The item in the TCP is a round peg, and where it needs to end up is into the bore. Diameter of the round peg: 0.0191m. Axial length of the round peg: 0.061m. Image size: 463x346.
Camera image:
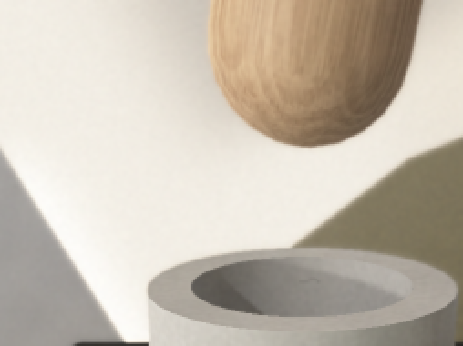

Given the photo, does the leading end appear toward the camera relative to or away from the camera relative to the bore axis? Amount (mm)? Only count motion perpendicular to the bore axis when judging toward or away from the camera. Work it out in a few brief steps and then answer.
Leading end at [293, 143], bore at [302, 284]
Gap along the axis ≈ 13.4 mm
Pushed straight in, it lands at [293, 280]
Its miss has a component of 3.3 px away from the camera
Scale that way ≈ 2.67 px/mm
Offset = 3.3 / 2.67 = 1.2 mm
Answer: 1.2 mm away
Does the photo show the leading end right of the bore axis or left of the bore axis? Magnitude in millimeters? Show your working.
Leading end at [293, 143], bore at [302, 284]
Gap along the axis ≈ 13.4 mm
Pushed straight in, it lands at [293, 280]
Its miss has a component of 8.7 px left
Scale that way ≈ 9.98 px/mm
Offset = 8.7 / 9.98 = 0.9 mm
Answer: 0.9 mm left
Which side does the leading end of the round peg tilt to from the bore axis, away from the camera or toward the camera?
Toward
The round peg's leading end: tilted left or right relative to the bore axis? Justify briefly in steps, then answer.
Leading end at [293, 143]
10 mm back along its center line: [311, 33]
If it were straight, that would be at [292, 31]
The difference has a component of 19.0 px right
At about 10.87 px/mm, that's 19.0 / 10.87 = 1.7 mm
Its rear end leans asin(1.7 / 10) = 10° that way, so its leading end points left
Answer: Left
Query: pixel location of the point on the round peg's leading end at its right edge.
[312, 147]
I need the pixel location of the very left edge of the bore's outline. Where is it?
[191, 284]
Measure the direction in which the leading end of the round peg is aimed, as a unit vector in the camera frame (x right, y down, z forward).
[-0.17, 0.92, 0.35]
